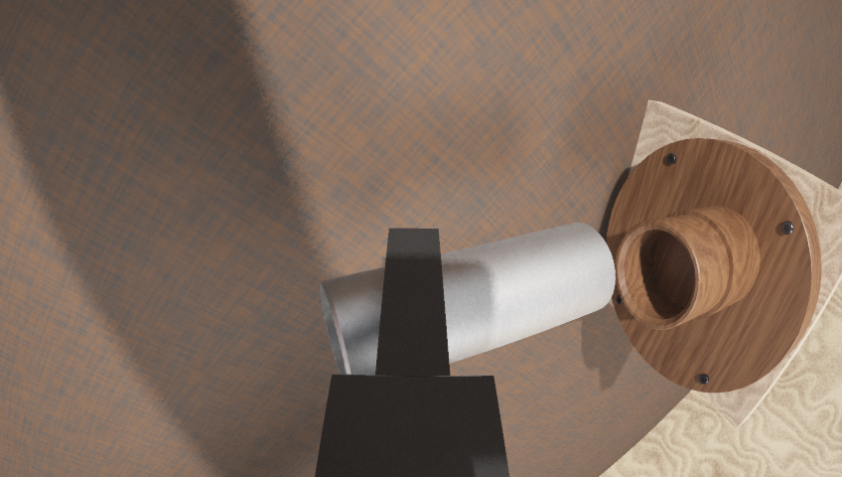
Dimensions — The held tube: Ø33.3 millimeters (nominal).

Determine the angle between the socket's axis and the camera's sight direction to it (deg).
38.6 degrees
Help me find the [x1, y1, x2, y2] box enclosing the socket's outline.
[621, 230, 690, 320]
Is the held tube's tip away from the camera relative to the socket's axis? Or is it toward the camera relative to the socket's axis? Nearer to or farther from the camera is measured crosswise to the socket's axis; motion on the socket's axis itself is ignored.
Away
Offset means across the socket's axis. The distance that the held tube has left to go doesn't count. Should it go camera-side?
Yes.
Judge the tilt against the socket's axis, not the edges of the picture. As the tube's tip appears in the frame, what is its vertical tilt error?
Tip tilted up
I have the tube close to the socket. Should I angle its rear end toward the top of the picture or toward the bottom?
Top
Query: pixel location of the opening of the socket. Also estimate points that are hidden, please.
(654, 275)
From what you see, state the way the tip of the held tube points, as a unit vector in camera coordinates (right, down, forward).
[0.93, -0.19, 0.32]
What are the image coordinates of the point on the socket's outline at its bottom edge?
(663, 320)
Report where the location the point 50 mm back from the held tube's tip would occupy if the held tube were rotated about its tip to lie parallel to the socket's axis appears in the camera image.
(464, 291)
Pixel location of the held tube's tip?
(583, 267)
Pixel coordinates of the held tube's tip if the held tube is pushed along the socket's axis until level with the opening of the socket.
(627, 257)
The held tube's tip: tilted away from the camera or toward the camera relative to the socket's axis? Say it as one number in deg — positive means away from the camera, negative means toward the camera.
-3.6
